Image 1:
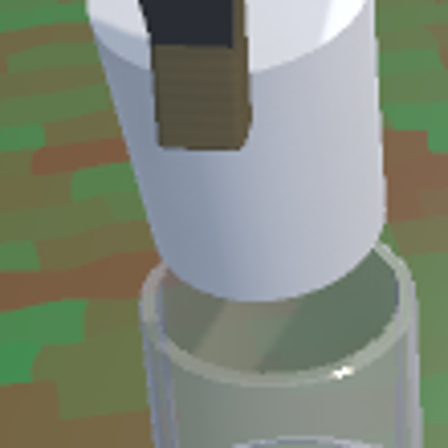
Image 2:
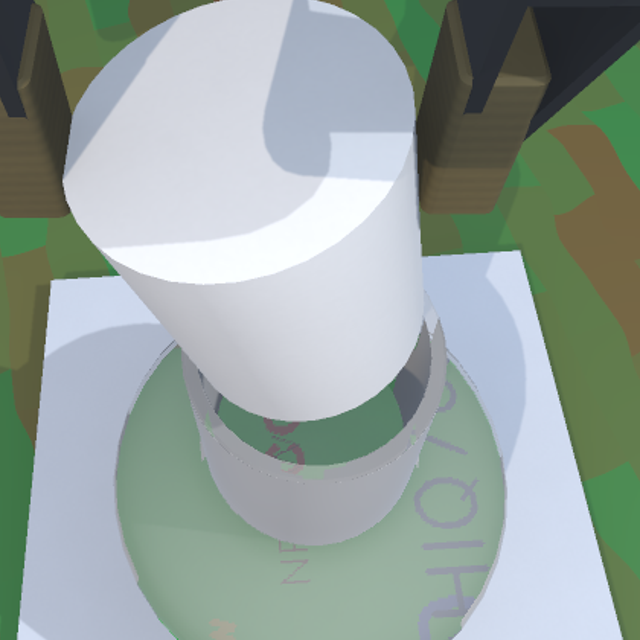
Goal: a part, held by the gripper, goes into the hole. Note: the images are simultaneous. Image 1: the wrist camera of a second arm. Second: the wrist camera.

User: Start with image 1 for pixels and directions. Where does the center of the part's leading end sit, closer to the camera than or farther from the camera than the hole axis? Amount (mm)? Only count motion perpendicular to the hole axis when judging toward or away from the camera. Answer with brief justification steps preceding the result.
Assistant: Image 1: bottom at (268, 213), hole at (276, 293)
Image 2: bottom at (302, 302), hole at (312, 344)
Let g be the gap along the axis, d the offset away from image 1's camera, and s the offset to the right in image 1
s ≈ -0.2 mm
In image 1 it looks 10.3 mm out along the axis: 0.8 g + 0.59 d = 10.3
In image 2 it looks -1.6 mm across the axis (right is positive): 0.96 d + 0.28 s = -1.6
Solving: g = 14.1 mm, d = -1.6 mm
So: 1.6 mm closer
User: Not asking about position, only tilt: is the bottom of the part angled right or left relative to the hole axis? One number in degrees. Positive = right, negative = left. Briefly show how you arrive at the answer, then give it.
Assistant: Bottom at (268, 213)
10 mm back along its center line: (258, 156)
If it were straight, that would be at (263, 147)
The difference has a component of 5.5 px left
At about 7.79 px/mm, that's 5.5 / 7.79 = 0.7 mm
Its upper end leans asin(0.7 / 10) = 4° that way, so its bottom points right
So: 4
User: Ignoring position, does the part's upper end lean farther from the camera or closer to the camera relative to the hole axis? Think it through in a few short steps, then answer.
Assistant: If it were straight, the part would be seen about 56° from end-on
It's seen about 46° from end-on
Its upper end leans 56 - 46 = 10° closer to the camera, so its bottom points farther from the camera
So: closer
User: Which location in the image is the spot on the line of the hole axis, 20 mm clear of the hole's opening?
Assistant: (266, 167)
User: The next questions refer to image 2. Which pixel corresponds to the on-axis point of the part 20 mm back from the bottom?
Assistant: (270, 220)
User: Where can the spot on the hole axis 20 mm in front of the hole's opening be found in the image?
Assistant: (315, 280)
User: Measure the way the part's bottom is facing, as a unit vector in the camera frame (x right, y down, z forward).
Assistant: [0.23, 0.61, 0.76]
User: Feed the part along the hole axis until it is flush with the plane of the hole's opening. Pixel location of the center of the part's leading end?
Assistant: (301, 345)
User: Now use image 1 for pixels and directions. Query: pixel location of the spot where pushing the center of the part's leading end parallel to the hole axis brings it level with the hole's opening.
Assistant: (275, 301)
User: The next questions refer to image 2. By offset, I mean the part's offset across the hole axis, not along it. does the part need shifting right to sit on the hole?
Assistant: yes
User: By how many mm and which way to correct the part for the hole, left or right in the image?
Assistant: 1.6 mm right
